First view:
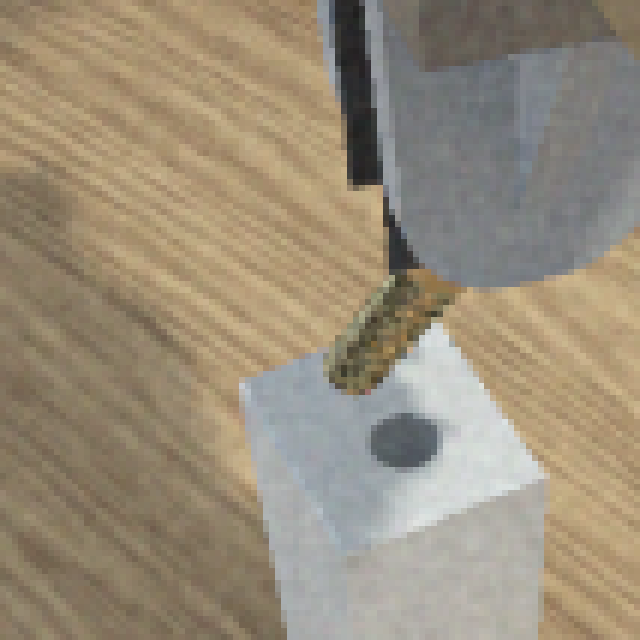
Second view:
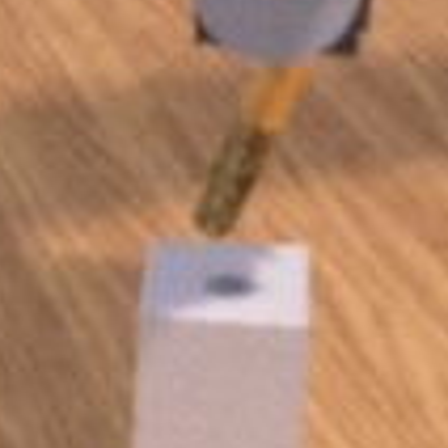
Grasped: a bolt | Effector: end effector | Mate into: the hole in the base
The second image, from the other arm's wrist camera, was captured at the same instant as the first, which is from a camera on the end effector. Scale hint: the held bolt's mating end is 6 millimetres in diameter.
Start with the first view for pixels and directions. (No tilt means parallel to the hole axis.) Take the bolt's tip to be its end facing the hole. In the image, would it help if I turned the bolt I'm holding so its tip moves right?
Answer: Yes

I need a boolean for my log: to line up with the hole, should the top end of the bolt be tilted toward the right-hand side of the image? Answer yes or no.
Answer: no

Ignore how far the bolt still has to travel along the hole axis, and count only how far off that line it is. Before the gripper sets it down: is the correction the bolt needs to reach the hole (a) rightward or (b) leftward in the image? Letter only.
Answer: a

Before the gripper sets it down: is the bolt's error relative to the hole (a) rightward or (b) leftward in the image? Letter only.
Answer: b

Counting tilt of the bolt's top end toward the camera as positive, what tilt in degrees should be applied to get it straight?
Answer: -17°

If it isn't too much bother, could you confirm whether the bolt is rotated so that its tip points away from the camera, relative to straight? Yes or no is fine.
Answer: Yes

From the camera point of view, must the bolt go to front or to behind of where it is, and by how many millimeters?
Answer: To front, 4.0 mm

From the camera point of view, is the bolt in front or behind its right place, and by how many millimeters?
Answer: Behind, 4.0 mm

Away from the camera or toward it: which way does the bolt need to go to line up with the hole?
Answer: toward
